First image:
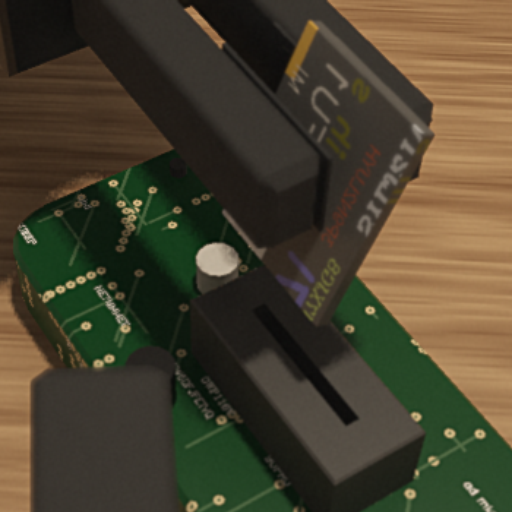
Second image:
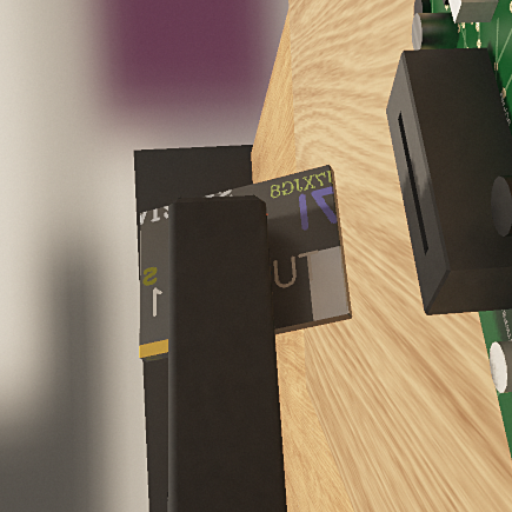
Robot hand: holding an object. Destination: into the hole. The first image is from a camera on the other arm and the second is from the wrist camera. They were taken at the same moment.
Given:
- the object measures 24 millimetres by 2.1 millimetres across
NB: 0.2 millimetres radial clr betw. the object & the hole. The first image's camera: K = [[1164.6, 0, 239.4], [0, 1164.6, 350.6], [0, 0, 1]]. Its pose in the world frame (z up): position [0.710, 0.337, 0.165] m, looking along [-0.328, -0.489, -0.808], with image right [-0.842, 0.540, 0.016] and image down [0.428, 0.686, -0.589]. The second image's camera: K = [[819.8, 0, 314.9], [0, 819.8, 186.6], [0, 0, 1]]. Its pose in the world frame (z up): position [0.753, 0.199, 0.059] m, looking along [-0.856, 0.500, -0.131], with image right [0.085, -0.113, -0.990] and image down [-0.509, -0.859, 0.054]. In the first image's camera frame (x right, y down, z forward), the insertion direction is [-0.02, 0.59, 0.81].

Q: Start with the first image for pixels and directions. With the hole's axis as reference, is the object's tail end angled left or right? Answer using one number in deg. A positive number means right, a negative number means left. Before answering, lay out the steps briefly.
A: Leading end at (272, 267)
30 mm back along its center line: (363, 88)
If it were straight, that would be at (282, 105)
The difference has a component of 80.0 px right
At about 8.22 px/mm, that's 80.0 / 8.22 = 9.7 mm
Its tail end leans asin(9.7 / 30) = 19° that way, so its leading end points left
=> +19
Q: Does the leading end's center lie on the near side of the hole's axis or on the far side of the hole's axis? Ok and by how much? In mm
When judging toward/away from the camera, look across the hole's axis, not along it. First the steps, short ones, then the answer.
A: The first image: leading end at (272, 267), hole at (303, 362)
The second image: leading end at (341, 237), hole at (412, 180)
Let g be the gap along the axis, d the offset away from the first image's camera, and s the offset to the right in the first image
s ≈ -5.5 mm
In the first image it looks 12.8 mm out along the axis: 0.58 g + 0.81 d + 0.02 s = 12.8
In the second image it looks 10.7 mm out along the axis: 0.97 g + 0.03 d + 0.24 s = 10.7
Solving: g = 12.2 mm, d = 7.2 mm
=> 7.2 mm to the far side
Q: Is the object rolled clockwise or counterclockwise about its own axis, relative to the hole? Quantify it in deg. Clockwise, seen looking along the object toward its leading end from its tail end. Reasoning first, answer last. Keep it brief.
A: Across its leading end, its midline runs from (227, 213) to (321, 326)
Matched to the hole, that would run from (227, 213) to (321, 326)
So it's rolled about 0°
=> 0 degrees
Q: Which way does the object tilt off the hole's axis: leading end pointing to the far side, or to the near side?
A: Near side
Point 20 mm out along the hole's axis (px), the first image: (312, 273)
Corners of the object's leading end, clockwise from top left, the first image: (221, 213), (232, 212), (327, 325), (315, 327)
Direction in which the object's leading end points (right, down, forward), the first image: [-0.36, 0.70, 0.62]
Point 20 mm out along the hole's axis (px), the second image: (281, 187)
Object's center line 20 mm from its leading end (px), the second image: (214, 267)
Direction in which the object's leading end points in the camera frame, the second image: [0.94, -0.24, -0.23]
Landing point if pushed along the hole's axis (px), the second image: (422, 232)
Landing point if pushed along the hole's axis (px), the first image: (269, 320)
